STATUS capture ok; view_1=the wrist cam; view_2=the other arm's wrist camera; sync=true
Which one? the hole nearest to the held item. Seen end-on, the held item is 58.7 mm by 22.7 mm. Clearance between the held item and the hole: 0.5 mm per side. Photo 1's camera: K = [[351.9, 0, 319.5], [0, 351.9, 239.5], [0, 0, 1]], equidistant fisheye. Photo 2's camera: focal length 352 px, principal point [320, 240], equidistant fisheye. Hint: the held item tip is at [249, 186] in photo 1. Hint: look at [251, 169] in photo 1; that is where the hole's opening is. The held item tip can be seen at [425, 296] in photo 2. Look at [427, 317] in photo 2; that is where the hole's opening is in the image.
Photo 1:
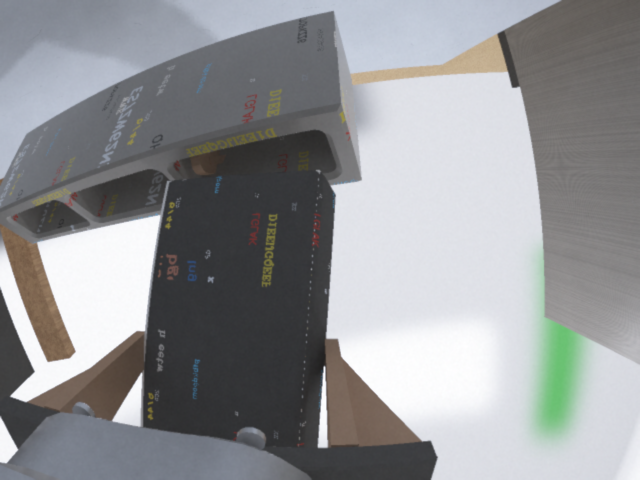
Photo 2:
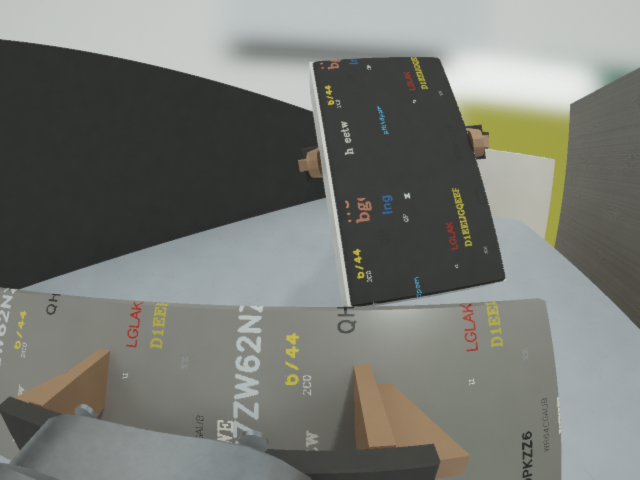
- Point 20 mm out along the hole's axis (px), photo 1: [246, 216]
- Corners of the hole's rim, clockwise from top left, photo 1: [168, 166], [323, 132], [338, 175], [199, 199]
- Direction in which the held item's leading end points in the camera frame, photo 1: [0.07, -0.97, 0.23]
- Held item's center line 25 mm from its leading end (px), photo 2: [413, 229]
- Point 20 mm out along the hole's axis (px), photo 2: [422, 265]
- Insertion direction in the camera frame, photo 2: [0.00, 0.90, -0.44]
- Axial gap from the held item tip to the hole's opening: 7.7 mm
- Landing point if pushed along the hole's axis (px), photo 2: [427, 317]
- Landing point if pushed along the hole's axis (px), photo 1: [251, 169]

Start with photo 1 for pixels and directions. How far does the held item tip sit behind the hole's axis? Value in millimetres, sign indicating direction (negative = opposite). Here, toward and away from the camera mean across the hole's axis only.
-0.2

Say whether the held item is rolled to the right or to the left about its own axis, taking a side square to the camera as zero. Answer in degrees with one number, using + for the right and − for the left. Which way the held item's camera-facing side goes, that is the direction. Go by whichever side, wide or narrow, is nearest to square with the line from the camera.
-29

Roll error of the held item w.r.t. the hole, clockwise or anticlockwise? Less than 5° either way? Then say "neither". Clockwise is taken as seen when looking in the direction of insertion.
neither

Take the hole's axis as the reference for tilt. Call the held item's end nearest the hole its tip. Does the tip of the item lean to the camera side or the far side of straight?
It leans to the camera side, by 15°.

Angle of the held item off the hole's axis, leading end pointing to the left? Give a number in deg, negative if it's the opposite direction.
-1

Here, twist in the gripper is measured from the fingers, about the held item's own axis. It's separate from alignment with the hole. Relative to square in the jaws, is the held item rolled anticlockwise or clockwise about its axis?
Anticlockwise

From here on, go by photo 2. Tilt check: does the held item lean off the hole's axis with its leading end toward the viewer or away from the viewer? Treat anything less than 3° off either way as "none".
Away

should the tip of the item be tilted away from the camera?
no
